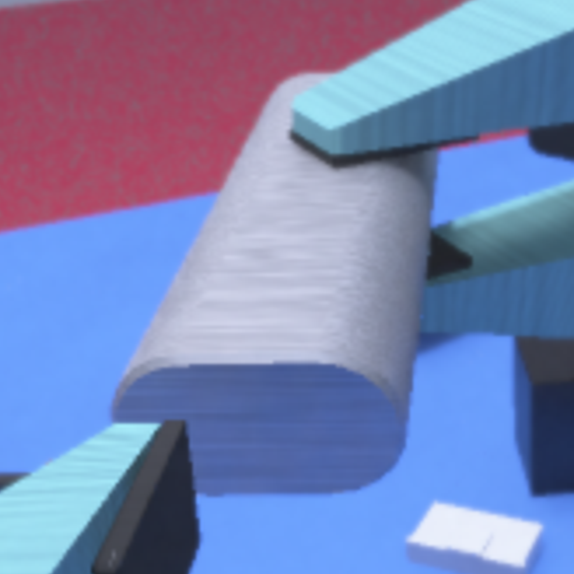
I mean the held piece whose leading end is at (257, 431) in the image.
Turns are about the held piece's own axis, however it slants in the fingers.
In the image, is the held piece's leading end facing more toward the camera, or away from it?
toward
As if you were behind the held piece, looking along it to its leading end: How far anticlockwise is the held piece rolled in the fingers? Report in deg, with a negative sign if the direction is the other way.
-5
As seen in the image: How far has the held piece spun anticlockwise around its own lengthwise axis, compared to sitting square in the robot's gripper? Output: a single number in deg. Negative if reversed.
5
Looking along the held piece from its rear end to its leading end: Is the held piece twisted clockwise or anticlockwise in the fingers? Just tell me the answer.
clockwise
